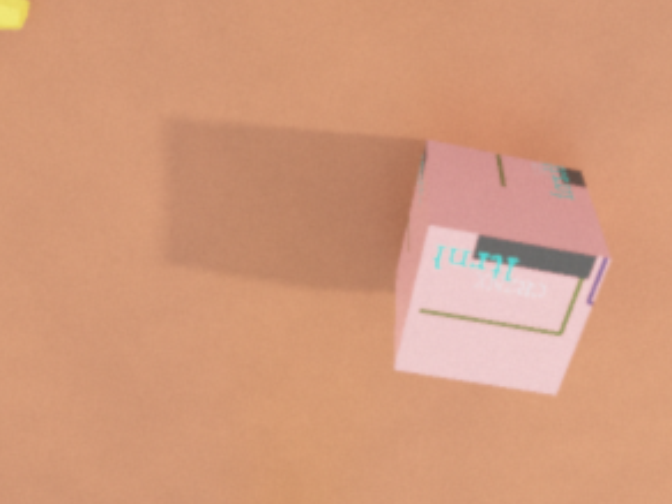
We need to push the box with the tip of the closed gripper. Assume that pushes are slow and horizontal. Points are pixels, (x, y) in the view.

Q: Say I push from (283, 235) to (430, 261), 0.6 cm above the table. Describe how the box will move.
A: It slides, and turns counterclockwise by about 20° (seen from above).
